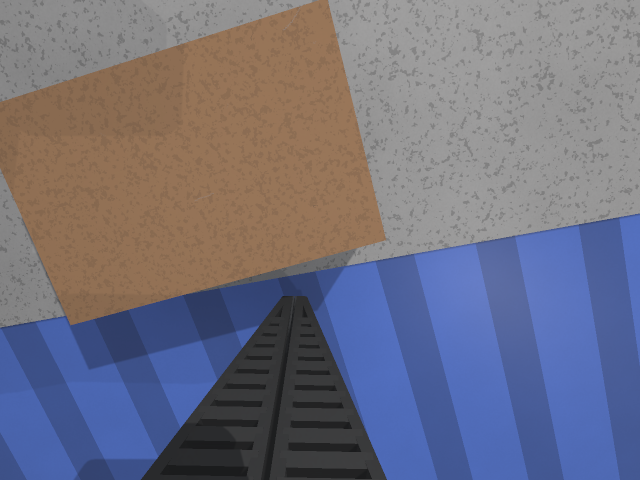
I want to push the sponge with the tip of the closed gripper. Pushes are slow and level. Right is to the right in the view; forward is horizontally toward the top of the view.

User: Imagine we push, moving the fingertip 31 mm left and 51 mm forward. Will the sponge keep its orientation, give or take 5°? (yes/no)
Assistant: yes
